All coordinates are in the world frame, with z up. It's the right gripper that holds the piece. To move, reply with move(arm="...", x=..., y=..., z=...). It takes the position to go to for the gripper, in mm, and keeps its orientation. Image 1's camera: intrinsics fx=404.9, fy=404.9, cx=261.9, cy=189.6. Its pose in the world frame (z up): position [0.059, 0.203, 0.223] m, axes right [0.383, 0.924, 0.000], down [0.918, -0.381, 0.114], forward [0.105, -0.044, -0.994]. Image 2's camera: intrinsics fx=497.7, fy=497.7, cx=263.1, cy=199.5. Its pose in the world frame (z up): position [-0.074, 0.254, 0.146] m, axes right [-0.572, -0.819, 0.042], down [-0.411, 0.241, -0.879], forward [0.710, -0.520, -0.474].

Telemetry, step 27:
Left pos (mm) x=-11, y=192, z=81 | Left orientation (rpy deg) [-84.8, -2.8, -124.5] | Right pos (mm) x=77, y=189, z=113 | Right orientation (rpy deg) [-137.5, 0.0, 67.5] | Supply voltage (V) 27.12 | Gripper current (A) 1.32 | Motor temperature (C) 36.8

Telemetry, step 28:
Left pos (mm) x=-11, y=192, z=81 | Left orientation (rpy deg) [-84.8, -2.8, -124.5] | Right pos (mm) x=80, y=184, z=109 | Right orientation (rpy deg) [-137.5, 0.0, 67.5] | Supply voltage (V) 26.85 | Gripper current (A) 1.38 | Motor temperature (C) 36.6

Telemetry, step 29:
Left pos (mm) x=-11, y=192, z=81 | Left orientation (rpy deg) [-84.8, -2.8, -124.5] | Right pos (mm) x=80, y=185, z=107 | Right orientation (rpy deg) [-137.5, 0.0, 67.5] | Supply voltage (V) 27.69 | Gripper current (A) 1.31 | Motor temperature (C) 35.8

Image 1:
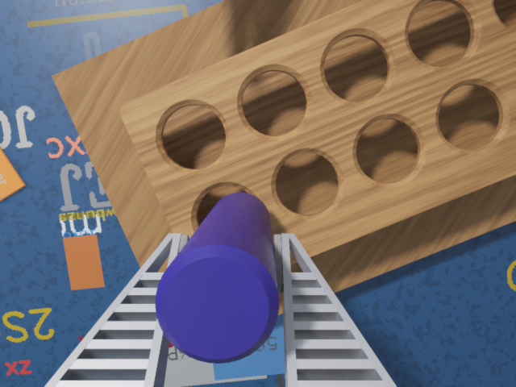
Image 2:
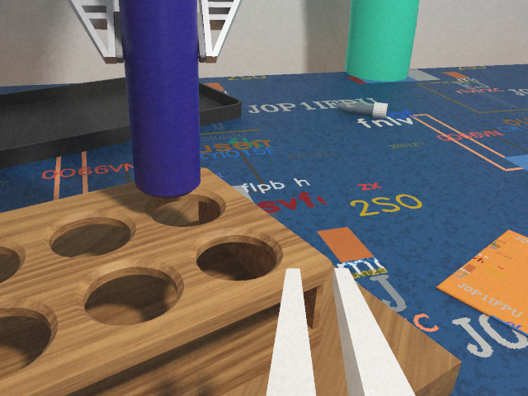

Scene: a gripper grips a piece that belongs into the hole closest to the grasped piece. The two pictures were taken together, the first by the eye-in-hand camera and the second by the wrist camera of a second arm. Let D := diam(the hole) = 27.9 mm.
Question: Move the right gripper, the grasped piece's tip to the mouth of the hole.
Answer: move(arm="right", x=78, y=179, z=97)
